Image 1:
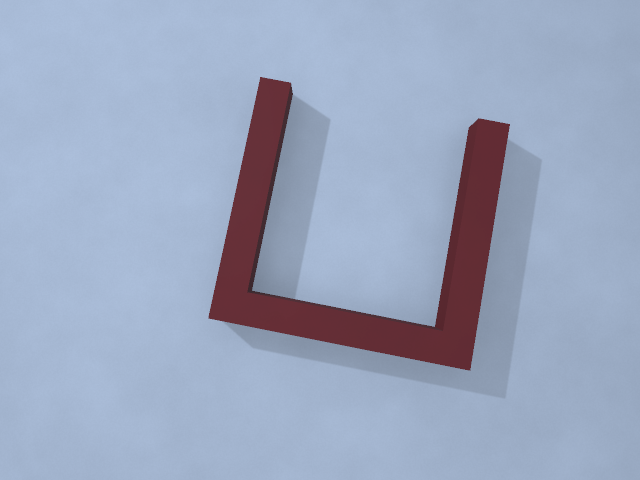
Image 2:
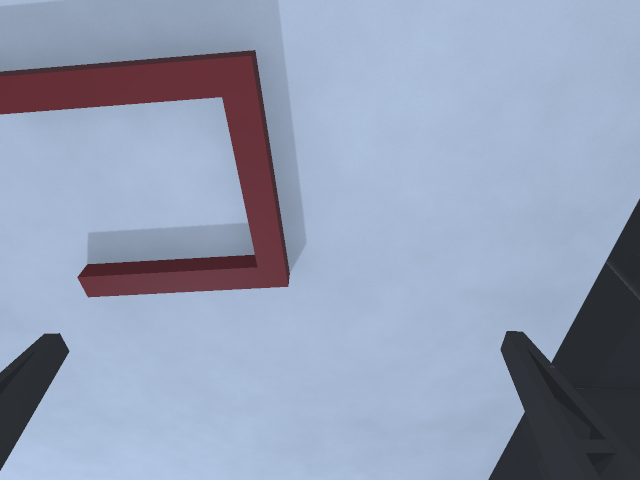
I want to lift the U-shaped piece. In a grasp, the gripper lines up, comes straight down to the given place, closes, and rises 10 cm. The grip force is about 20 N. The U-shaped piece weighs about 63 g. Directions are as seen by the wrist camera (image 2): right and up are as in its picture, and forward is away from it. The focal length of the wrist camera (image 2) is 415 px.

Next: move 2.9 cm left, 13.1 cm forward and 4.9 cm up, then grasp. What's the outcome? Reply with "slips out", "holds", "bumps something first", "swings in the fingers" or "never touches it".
holds
